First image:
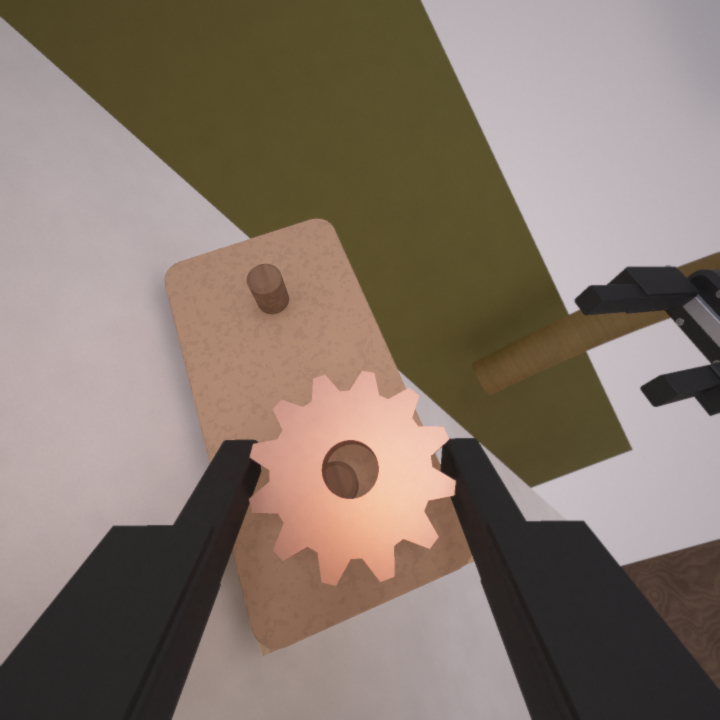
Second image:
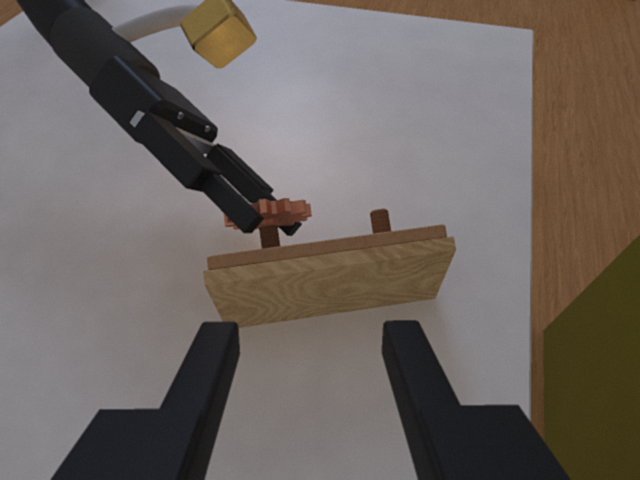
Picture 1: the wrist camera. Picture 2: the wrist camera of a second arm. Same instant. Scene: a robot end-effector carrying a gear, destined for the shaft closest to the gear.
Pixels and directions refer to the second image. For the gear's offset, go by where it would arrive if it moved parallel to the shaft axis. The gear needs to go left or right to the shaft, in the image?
Left
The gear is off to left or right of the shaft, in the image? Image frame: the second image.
Right
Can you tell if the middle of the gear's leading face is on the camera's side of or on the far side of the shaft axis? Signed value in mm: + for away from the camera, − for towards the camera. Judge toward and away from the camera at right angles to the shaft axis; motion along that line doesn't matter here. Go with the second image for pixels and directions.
-5.9
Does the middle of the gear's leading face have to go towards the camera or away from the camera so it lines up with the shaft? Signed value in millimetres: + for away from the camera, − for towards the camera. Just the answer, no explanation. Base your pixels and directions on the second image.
5.9
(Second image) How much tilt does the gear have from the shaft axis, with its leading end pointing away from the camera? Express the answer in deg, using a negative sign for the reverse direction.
-2
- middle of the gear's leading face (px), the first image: [352, 471]
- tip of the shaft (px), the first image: [336, 482]
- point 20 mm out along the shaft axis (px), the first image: [331, 477]
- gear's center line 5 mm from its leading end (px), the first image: [351, 469]
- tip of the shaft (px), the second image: [268, 224]
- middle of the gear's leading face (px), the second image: [268, 221]
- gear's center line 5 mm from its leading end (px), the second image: [267, 214]
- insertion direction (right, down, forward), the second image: [0.14, 0.99, -0.09]
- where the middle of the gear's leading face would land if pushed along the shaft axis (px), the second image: [269, 223]
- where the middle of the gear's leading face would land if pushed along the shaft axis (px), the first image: [352, 472]
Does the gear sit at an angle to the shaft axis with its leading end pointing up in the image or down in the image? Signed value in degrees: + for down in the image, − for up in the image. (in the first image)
0
